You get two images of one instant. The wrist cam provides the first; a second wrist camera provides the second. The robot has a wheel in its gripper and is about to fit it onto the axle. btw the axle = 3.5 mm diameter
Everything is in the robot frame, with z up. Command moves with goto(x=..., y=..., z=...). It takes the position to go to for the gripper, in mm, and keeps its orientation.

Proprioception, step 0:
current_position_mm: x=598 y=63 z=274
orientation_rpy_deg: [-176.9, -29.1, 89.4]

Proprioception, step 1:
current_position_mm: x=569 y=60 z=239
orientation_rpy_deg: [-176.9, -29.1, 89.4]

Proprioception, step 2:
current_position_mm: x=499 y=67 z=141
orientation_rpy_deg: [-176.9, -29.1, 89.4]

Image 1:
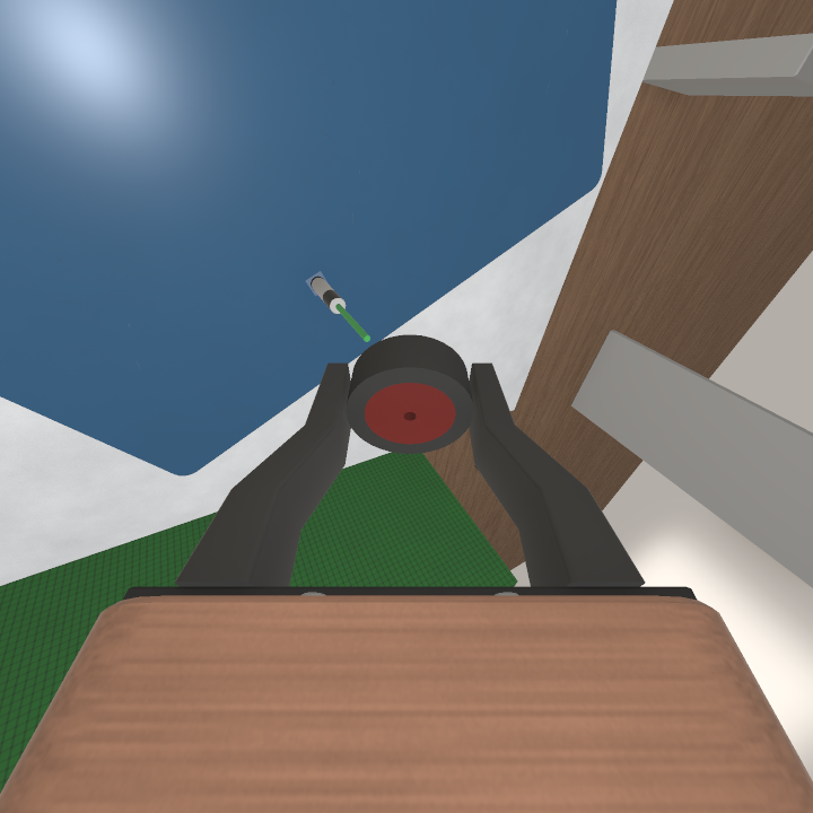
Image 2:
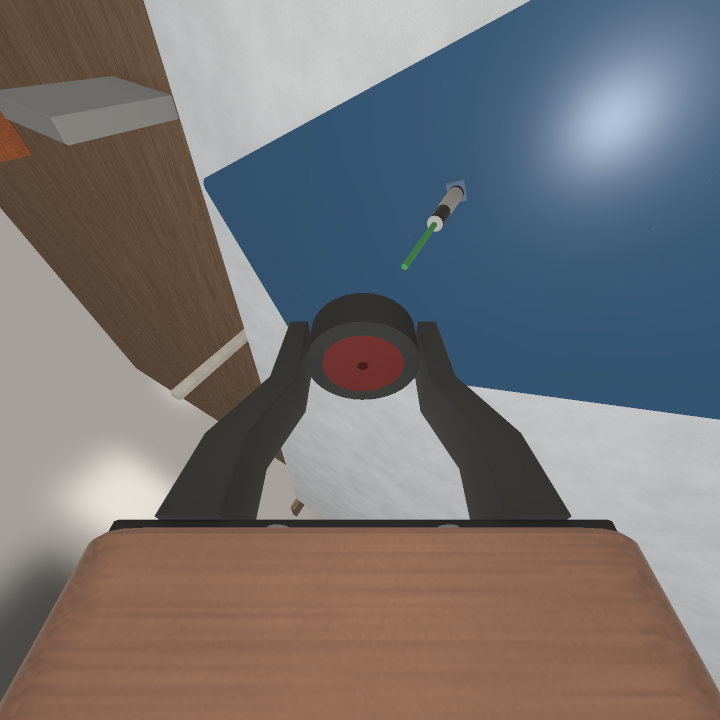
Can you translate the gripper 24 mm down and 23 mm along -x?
goto(x=476, y=67, z=117)

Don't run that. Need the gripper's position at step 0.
x=598 y=63 z=274
